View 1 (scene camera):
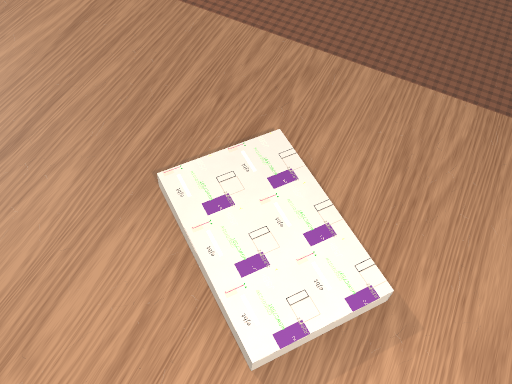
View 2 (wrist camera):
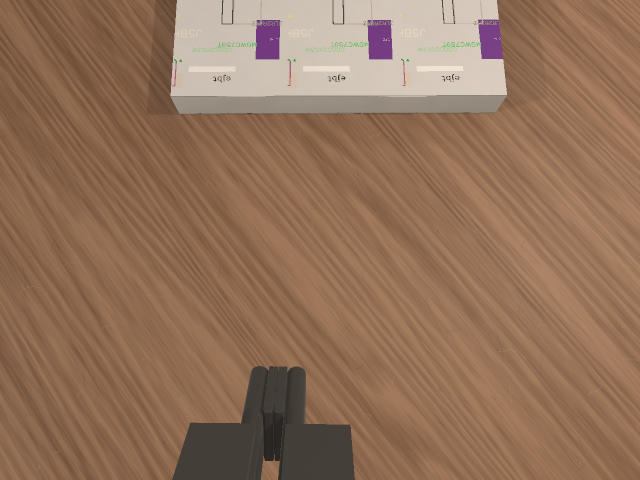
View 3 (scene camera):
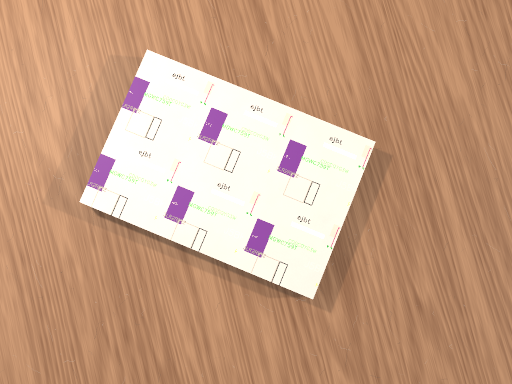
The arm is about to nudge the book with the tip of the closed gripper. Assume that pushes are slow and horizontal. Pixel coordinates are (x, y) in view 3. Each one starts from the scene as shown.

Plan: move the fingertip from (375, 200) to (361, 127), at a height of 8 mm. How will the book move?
It slides, and turns counterclockwise by about 15° (seen from above).

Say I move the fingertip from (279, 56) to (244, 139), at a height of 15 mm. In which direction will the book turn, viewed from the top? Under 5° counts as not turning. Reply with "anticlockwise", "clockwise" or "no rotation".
no rotation

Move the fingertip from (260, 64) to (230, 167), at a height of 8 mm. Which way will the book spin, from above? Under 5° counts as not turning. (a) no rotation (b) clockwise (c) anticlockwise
a

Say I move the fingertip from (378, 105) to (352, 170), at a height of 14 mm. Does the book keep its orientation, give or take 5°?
No.

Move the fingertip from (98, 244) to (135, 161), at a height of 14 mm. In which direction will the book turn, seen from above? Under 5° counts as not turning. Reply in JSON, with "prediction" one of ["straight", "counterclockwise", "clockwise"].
{"prediction": "clockwise"}

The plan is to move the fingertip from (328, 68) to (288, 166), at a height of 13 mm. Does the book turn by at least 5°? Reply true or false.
true

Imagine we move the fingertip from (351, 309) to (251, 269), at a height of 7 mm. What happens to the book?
It slides, and turns clockwise by about 15° (seen from above).

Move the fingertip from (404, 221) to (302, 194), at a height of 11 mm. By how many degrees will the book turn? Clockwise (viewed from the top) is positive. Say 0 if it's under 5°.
0

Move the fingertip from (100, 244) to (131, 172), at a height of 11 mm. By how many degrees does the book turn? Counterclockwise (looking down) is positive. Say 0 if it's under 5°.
-21
